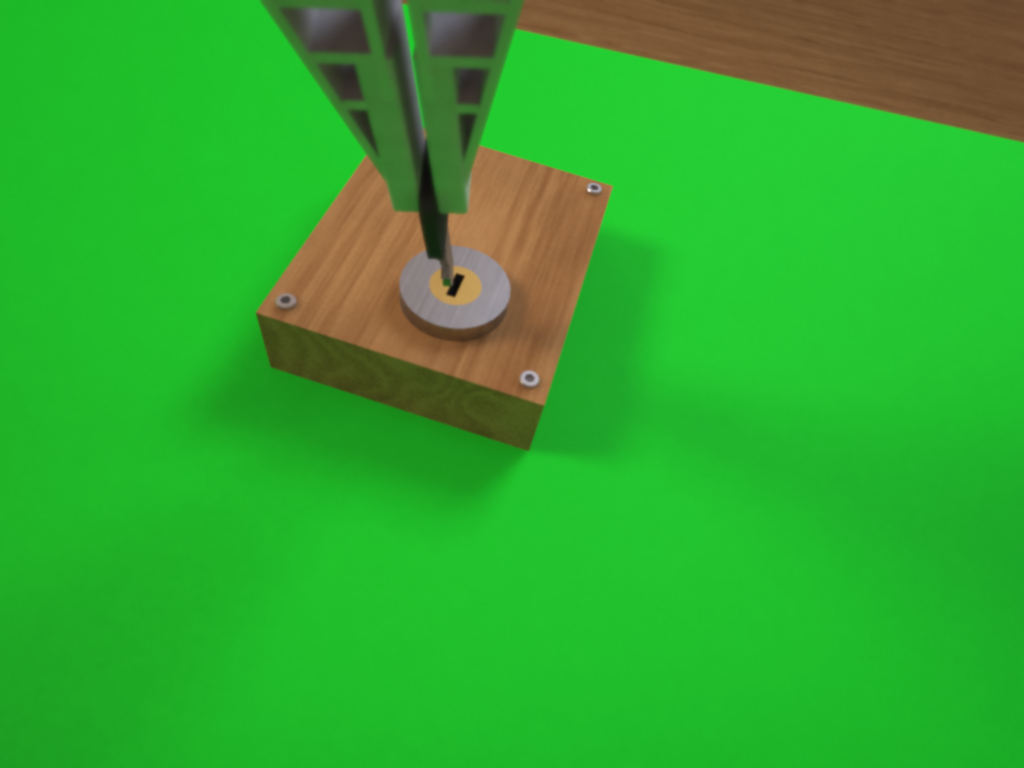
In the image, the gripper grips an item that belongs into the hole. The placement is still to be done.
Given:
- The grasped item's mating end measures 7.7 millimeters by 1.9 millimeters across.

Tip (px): (449, 280)
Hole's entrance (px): (455, 285)
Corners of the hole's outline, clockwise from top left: (456, 273), (465, 275), (454, 297), (445, 294)
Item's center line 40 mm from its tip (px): (430, 167)
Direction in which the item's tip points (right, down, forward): [0.00, 0.38, 0.92]
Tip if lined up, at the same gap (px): (458, 258)
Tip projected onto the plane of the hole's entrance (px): (446, 306)
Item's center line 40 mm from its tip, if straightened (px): (461, 139)

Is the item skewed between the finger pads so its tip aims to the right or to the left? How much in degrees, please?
0.0°

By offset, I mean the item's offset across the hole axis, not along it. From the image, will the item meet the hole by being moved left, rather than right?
No

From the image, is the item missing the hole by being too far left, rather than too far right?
Yes

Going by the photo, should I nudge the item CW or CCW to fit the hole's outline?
Nudge it 14.4° CW.

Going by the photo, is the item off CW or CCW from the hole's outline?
It's off 14.4° CCW.

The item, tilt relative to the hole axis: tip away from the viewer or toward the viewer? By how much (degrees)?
Away, 11.9°

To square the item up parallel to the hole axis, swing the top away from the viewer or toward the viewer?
Away

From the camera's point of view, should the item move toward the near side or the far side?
Toward the far side.

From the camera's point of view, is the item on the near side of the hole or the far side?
The near side.
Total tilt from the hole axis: 14.1°
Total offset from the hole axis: 7.8 mm
